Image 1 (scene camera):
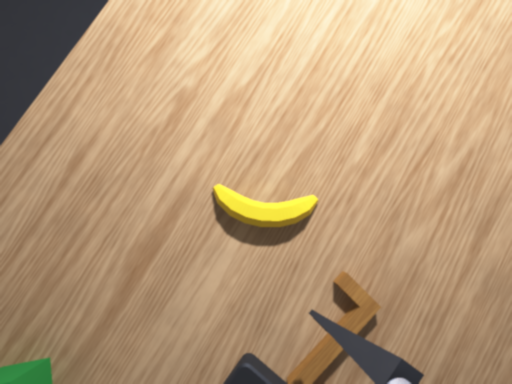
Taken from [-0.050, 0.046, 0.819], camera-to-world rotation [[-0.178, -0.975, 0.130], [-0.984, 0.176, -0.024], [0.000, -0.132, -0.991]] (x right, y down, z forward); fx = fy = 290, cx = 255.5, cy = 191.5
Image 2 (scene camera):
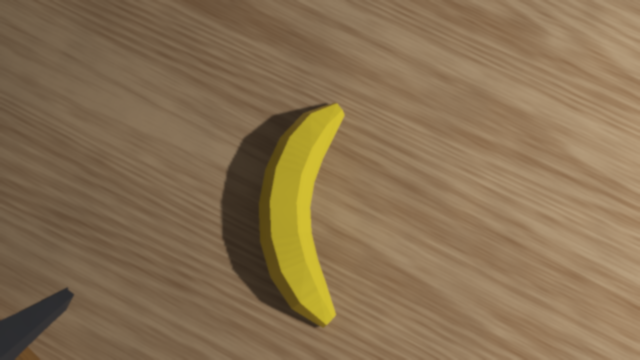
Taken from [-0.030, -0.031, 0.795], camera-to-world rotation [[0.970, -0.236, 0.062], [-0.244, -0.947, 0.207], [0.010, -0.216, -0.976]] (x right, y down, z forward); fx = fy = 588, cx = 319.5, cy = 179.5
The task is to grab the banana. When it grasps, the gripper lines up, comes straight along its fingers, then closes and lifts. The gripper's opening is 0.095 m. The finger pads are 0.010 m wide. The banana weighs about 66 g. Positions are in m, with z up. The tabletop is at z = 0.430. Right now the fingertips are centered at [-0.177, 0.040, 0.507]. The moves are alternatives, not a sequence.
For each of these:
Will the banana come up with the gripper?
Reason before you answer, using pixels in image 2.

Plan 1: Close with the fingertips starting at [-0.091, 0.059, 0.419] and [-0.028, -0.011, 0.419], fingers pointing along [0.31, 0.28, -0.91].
Open fingertips: [188, 195] and [309, 277]
Their height above the table: -0.011 m
Way in: a finger hits the banana at [295, 295].
Answer: No.

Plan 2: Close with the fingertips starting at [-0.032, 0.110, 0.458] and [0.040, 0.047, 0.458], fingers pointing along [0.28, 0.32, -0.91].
Open fingertips: [255, 81] and [395, 150]
Their height above the table: 0.028 m
Way in: clear.
Between the pads: nothing. They close 0.004 m short of it.
Answer: No.

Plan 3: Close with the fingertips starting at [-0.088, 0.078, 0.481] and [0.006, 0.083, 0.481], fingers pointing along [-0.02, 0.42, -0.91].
Open fingertips: [163, 141] and [327, 94]
Their height above the table: 0.051 m
Way in: clear.
Between the pads: nothing. They close 0.052 m to the side of it.
Answer: No.
